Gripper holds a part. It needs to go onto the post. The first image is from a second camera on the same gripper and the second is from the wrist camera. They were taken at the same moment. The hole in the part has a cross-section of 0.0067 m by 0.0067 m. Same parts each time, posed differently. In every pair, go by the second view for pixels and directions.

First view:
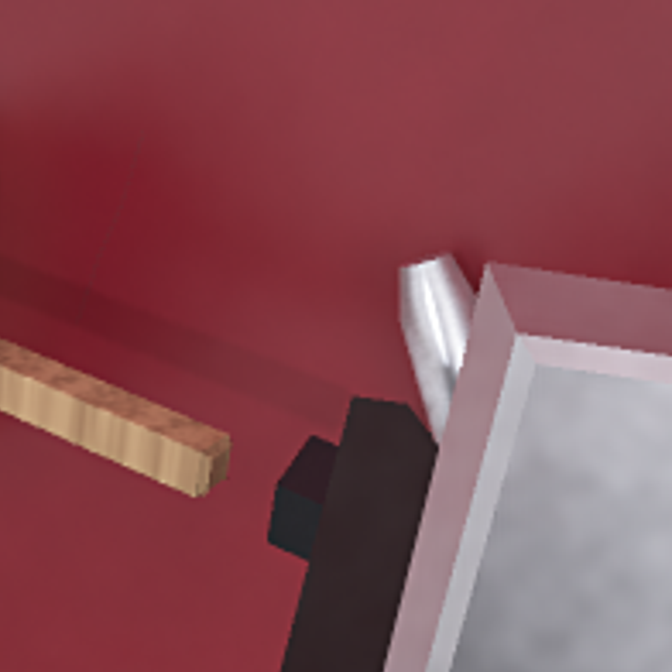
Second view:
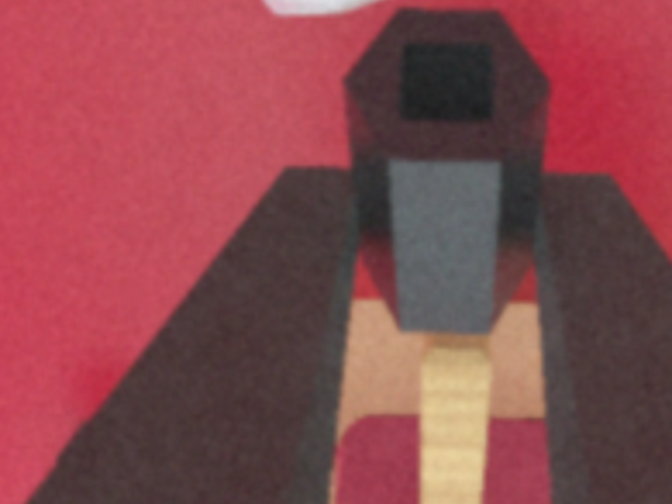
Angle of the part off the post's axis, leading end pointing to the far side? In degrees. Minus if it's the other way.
2
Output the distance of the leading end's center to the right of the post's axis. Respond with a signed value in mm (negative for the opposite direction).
-1.1
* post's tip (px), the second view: (457, 327)
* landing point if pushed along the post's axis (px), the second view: (445, 319)

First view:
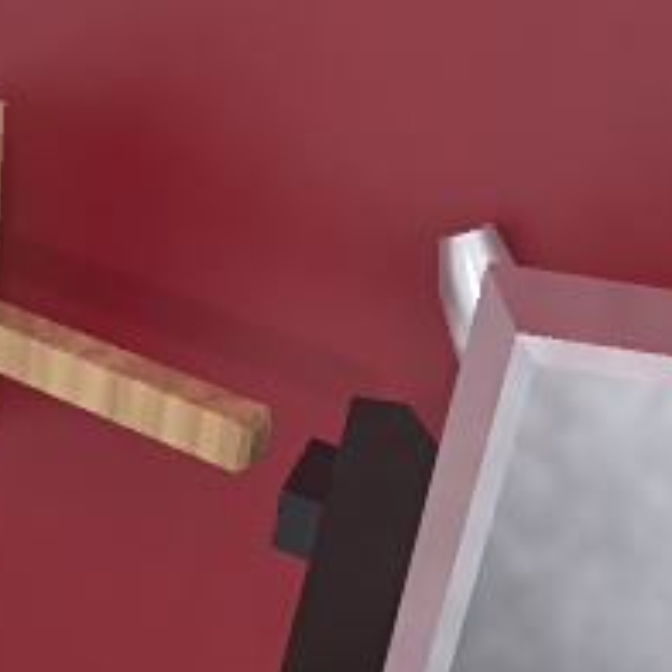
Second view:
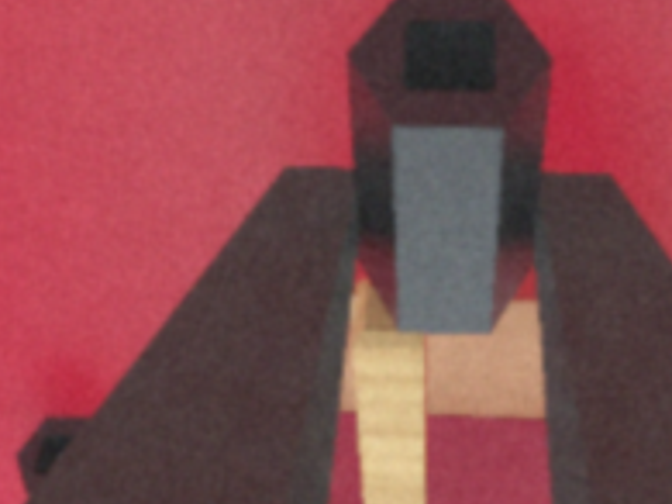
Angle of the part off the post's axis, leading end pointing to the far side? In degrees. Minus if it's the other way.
-3
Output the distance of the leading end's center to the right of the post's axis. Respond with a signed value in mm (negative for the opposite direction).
5.0
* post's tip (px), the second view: (389, 308)
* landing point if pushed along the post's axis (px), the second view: (445, 297)

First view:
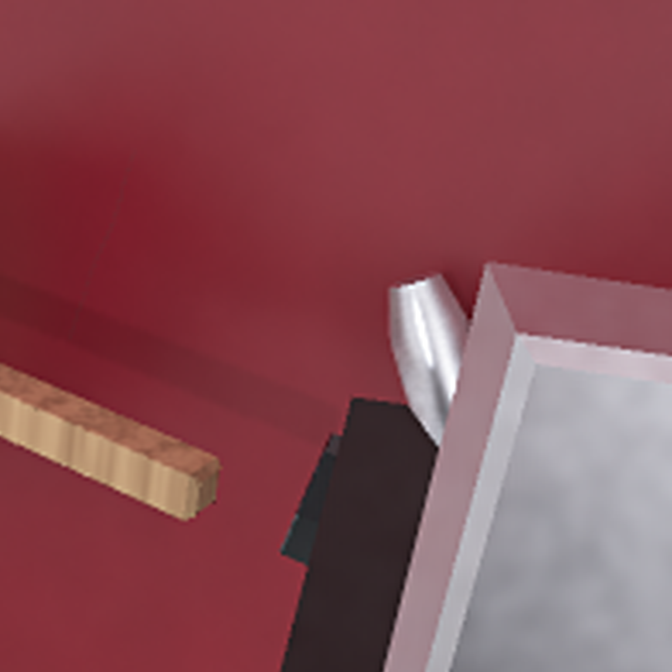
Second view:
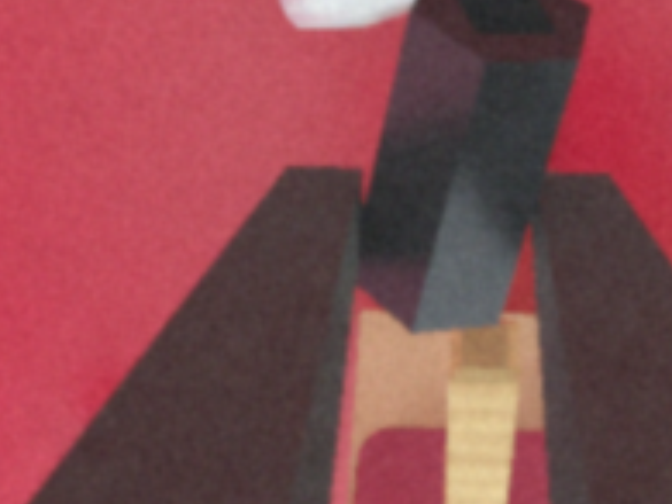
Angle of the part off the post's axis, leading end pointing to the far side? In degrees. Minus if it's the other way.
-17
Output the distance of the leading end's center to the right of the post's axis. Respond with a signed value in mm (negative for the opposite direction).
-5.0
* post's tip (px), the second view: (485, 345)
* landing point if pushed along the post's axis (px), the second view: (430, 337)

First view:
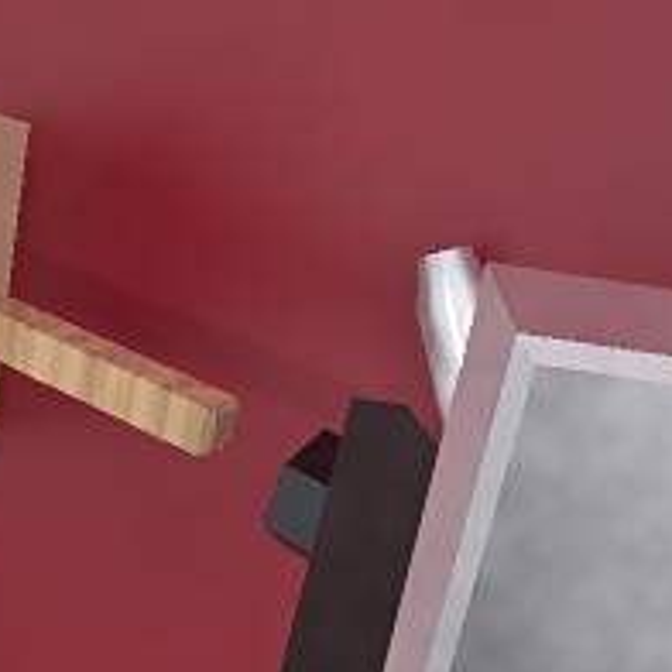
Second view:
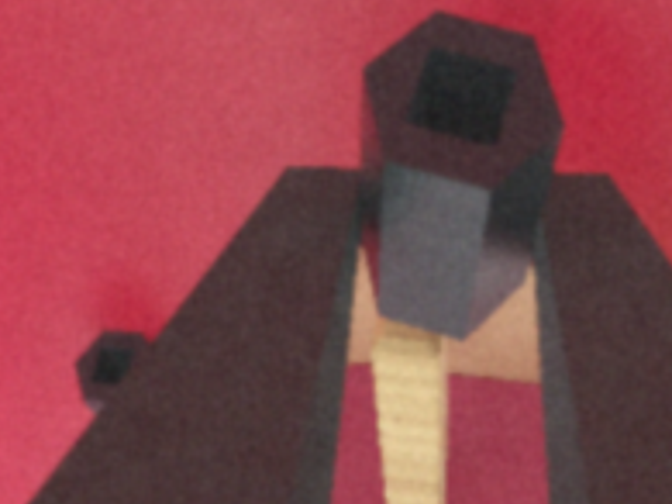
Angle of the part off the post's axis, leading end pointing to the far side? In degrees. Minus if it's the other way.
1
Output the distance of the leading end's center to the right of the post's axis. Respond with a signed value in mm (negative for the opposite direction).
3.0
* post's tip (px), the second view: (409, 317)
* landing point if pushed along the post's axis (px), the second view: (441, 312)

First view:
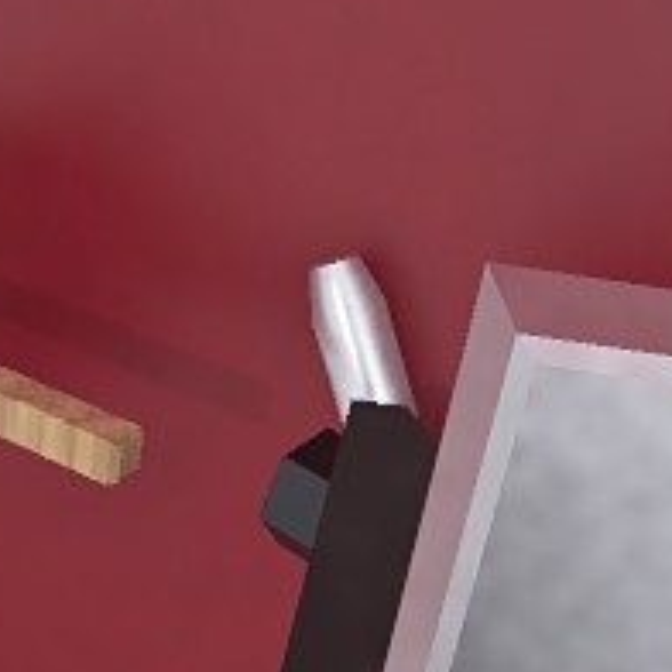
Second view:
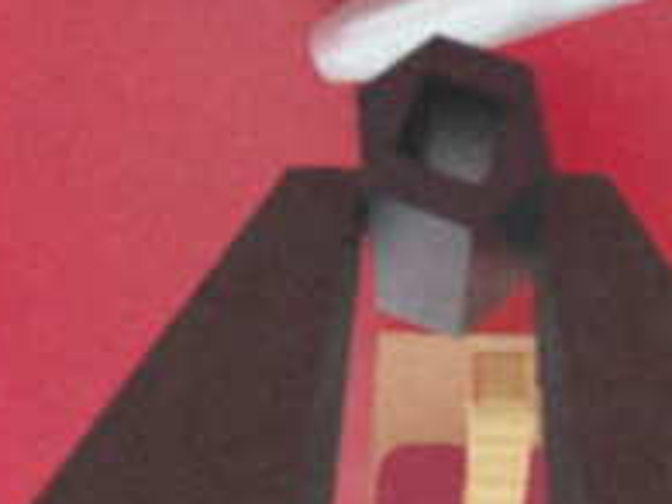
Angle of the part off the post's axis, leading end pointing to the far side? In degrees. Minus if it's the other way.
11
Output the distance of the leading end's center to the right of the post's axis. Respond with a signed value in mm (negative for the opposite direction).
-6.2
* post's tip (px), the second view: (503, 378)
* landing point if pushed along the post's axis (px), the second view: (442, 374)

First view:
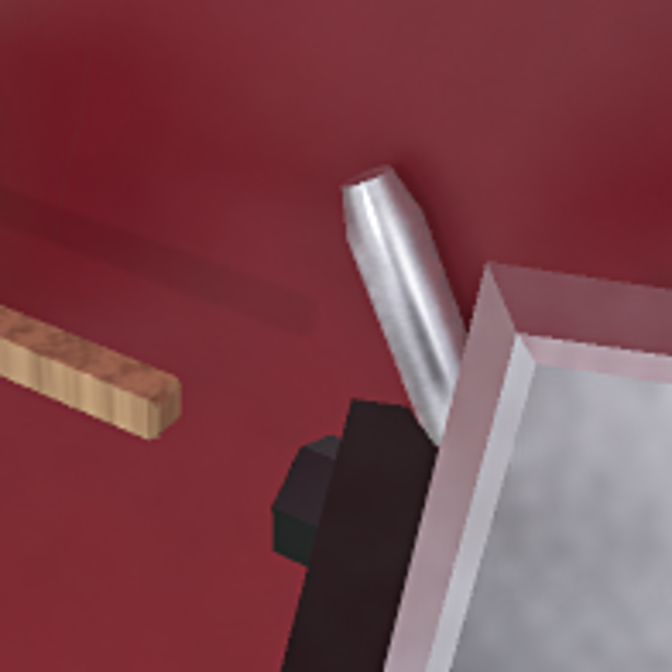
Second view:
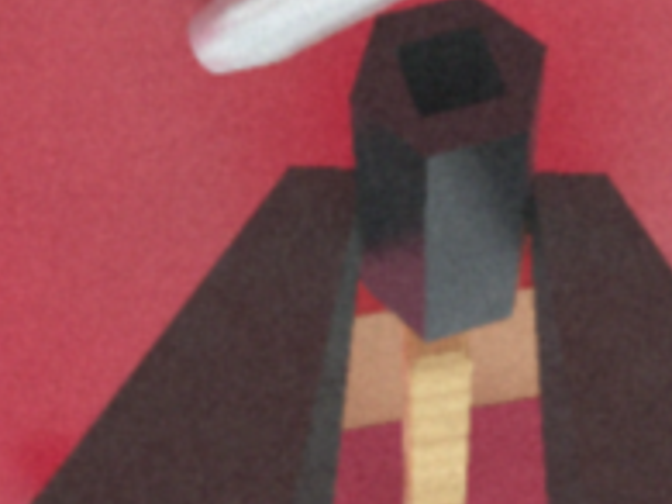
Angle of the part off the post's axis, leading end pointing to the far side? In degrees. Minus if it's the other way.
0
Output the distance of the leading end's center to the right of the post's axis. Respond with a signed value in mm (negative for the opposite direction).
0.8
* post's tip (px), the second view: (435, 334)
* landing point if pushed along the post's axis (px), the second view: (443, 371)
